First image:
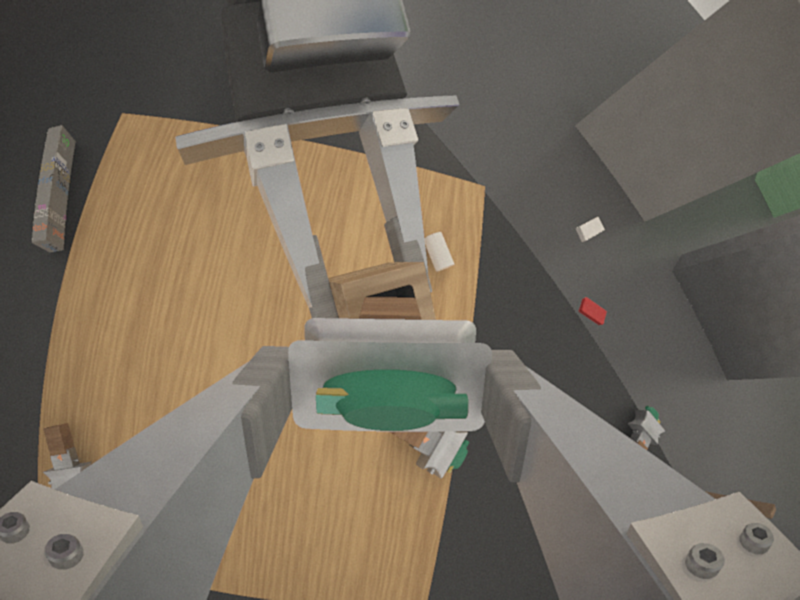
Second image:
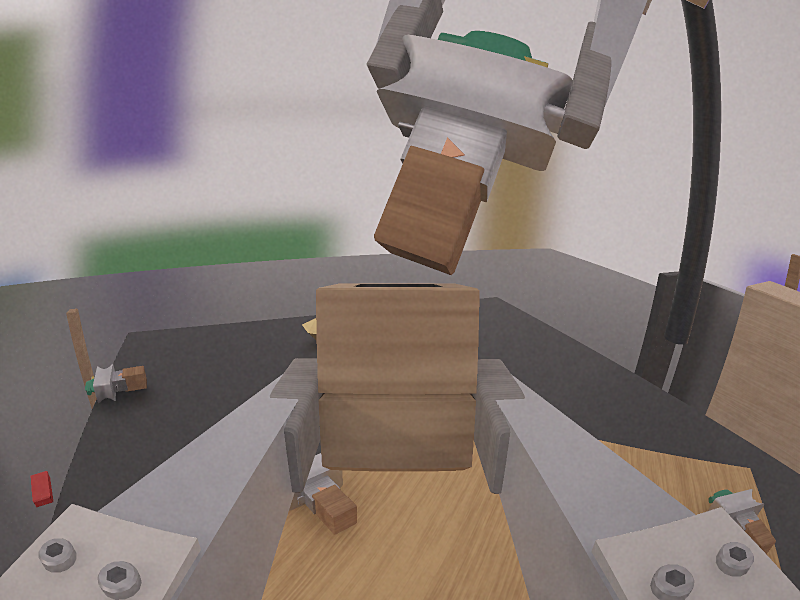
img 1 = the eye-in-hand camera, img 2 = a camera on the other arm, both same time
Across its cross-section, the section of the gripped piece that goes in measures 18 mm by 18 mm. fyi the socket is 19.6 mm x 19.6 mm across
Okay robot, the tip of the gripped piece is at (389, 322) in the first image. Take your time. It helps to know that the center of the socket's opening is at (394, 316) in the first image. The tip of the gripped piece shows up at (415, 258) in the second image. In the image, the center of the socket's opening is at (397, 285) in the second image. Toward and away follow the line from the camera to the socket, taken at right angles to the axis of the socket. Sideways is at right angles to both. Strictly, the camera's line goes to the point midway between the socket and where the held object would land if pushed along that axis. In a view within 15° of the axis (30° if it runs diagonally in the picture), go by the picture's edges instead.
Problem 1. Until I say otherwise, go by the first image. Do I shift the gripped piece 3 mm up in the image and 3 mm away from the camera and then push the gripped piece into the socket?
No. Swing the gripped piece's tail end 15 deg up in the image and 16 deg away from the camera, pivoting on its tip. Roll it 13 deg counterclockwise, as seen from its tail end. Then make that move, and slide it straight in.
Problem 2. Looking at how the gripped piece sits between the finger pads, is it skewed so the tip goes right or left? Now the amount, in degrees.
0 deg
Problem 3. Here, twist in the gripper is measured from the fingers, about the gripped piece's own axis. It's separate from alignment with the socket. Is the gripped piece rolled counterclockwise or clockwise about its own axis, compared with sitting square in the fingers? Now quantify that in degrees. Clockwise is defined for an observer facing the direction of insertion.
0 deg
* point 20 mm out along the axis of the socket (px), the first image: (416, 323)
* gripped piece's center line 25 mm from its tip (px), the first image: (389, 346)
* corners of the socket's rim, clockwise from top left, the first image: (362, 297), (412, 283), (423, 333), (375, 349)
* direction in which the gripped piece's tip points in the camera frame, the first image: [-0.01, -0.22, 0.98]
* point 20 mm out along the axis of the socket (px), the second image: (397, 201)
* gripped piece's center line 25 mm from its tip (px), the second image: (451, 165)
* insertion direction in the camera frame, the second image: [0.00, 1.00, 0.06]
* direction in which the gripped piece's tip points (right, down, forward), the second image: [-0.36, 0.93, 0.01]
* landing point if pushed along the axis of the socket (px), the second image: (415, 285)
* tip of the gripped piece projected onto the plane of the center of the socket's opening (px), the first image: (383, 320)
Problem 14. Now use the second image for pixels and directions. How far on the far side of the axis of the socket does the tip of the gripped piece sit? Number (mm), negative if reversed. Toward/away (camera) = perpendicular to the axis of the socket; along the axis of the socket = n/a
0
